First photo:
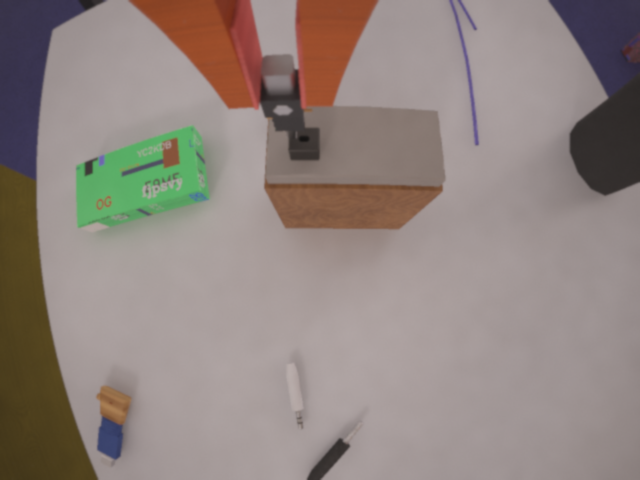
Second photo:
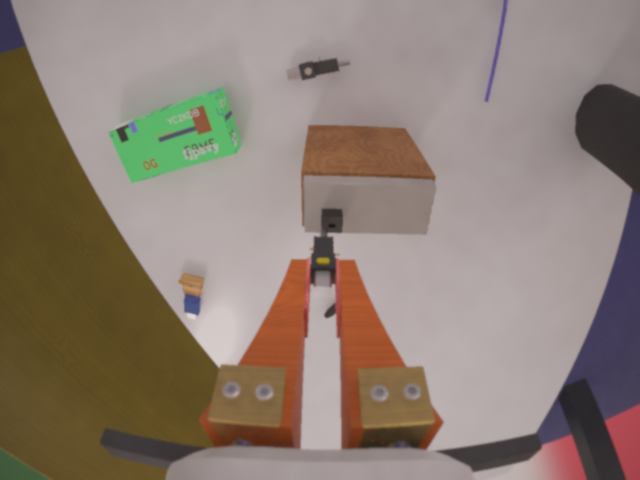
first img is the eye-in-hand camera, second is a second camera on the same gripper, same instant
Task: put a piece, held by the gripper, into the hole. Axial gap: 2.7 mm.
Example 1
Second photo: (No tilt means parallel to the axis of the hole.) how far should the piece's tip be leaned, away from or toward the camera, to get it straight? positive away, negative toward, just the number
+2°
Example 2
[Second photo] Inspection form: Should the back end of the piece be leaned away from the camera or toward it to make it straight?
The back end should be leaned 2° toward the camera.
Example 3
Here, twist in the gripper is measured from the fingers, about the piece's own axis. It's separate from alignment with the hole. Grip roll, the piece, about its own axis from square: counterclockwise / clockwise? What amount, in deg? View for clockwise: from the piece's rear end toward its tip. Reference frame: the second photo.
0°
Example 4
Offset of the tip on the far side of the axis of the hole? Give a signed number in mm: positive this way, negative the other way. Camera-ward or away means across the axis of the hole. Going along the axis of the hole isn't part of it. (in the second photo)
0.2
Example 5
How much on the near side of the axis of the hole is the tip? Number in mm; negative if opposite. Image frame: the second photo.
-0.2
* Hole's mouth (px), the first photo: (304, 138)
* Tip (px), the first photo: (291, 136)
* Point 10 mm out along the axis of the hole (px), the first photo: (302, 125)
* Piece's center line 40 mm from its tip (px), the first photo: (278, 73)
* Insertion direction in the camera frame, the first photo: [0.00, 0.16, 0.99]
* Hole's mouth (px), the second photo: (331, 225)
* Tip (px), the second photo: (323, 229)
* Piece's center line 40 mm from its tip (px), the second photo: (322, 285)
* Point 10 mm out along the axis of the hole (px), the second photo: (332, 237)
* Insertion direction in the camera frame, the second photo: [0.02, -0.59, 0.81]
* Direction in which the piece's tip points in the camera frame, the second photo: [0.02, -0.62, 0.79]
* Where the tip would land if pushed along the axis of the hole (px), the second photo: (323, 226)
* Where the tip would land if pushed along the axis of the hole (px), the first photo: (292, 139)
